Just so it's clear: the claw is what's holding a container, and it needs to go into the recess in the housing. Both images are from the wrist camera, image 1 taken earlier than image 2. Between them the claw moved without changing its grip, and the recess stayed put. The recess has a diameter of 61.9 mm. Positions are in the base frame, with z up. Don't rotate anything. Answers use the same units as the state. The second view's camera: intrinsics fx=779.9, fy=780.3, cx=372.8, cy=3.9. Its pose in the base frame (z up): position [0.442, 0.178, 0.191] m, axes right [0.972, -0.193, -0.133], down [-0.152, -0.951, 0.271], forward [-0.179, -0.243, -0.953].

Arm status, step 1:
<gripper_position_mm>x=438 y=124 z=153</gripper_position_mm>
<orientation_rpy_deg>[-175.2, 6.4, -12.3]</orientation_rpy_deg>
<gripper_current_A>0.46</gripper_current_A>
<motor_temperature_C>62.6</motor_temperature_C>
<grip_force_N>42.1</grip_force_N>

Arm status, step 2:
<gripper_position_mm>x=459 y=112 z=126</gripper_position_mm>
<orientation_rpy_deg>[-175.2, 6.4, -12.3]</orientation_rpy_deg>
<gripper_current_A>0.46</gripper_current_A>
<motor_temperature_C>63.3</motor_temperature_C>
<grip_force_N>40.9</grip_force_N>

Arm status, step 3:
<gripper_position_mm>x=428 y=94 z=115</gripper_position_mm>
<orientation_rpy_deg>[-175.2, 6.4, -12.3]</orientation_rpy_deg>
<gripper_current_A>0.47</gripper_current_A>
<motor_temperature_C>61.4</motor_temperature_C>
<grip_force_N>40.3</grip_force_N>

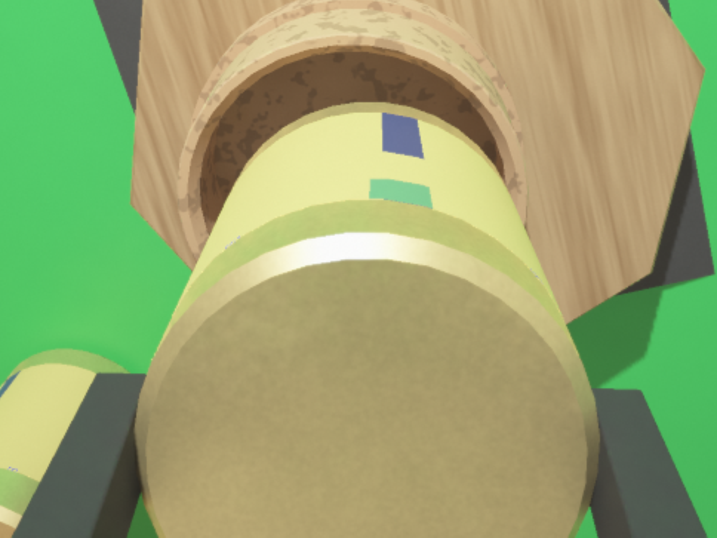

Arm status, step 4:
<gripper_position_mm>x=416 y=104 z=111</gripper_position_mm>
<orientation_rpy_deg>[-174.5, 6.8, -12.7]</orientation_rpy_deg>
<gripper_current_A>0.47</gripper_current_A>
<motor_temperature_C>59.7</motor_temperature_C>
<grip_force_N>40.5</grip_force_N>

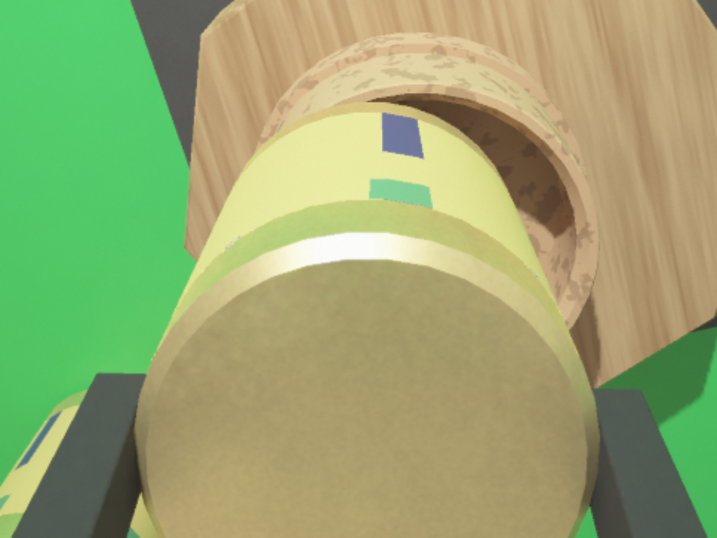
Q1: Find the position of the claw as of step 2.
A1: x=459 y=112 z=126
